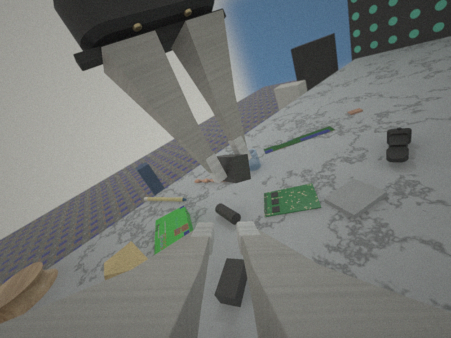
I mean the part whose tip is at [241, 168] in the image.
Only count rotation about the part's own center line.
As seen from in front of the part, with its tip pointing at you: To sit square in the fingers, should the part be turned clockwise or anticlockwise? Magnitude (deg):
anticlockwise, 22°
